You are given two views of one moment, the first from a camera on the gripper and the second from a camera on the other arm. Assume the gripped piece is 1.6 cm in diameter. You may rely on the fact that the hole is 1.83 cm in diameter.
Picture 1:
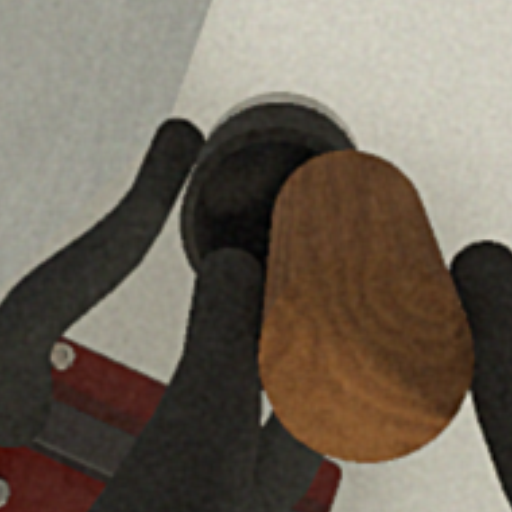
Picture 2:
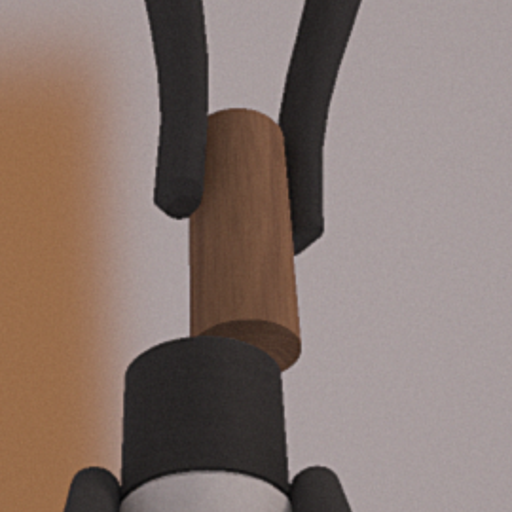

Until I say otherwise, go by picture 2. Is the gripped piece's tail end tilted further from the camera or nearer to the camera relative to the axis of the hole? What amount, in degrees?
0°

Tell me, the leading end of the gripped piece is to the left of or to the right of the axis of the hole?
right

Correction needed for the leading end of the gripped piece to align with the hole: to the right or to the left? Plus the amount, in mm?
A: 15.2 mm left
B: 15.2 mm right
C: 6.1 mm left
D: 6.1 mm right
C

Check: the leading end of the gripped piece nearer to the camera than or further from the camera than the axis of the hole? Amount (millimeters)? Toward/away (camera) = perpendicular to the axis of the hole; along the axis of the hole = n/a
5.0 mm further

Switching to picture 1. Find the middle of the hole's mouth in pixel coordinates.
x=276, y=224

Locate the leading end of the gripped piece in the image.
x=349, y=226

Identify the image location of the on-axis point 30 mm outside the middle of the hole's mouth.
x=269, y=303

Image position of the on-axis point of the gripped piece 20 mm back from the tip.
x=356, y=279

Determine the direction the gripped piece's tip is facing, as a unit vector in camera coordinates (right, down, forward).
[0.02, -0.06, 1.00]

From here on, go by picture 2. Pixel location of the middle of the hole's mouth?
x=203, y=378

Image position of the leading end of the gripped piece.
x=245, y=351

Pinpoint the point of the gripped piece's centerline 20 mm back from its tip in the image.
x=240, y=243

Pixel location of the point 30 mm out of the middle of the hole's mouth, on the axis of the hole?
x=200, y=211

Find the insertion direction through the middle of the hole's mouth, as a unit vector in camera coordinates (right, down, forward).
[0.01, 0.80, -0.61]

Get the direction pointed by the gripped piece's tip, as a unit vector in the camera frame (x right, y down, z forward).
[0.01, 0.80, -0.61]

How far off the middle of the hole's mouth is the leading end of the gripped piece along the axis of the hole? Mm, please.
7.4 mm

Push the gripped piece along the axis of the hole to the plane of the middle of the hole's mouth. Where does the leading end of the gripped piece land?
x=247, y=396

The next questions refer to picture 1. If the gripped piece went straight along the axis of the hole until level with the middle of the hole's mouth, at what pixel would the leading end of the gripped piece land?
x=347, y=210

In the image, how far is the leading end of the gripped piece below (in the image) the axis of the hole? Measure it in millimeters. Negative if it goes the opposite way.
-1.5

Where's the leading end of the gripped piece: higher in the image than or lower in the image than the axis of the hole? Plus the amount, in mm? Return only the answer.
1.5 mm higher
